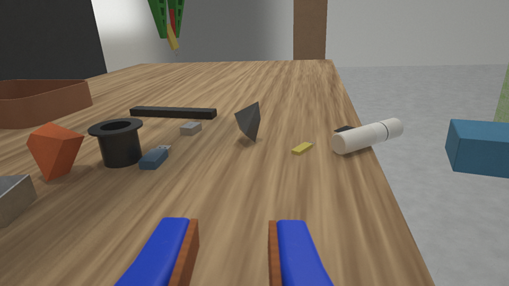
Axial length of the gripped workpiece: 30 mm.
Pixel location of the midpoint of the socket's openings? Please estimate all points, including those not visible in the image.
x=190, y=124
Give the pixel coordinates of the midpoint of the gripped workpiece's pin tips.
x=178, y=55
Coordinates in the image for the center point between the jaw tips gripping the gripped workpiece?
x=169, y=38
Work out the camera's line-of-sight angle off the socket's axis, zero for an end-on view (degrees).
72 degrees
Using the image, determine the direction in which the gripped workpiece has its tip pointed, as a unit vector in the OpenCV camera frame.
[0.28, 0.84, 0.46]
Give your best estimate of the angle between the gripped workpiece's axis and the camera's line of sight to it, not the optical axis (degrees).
82 degrees
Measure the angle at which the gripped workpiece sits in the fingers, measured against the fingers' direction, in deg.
18 degrees
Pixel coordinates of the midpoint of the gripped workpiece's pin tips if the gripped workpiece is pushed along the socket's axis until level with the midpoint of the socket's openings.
x=187, y=125
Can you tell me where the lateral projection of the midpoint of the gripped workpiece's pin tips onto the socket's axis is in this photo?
x=181, y=54
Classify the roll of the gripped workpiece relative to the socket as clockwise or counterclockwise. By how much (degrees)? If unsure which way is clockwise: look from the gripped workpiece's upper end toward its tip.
Hard to tell from this view: probably between 33 degrees clockwise and 41 degrees counterclockwise. A closer look or another angle would help.
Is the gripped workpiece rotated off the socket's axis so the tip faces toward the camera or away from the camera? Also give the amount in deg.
Can't tell exactly from this view: probably between 25 degrees toward and 8 degrees away. I'd look again from closer, or from another side.
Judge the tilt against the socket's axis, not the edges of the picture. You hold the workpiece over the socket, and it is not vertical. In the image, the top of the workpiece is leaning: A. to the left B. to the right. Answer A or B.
A
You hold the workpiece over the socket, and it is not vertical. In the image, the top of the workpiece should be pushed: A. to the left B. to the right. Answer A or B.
B
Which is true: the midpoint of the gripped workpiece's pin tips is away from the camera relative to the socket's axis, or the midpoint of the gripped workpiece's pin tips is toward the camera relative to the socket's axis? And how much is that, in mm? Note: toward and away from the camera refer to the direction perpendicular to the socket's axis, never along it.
Unclear from this view: somewhere between 6.0 mm toward and 9.0 mm away. A closer look or another angle would help.
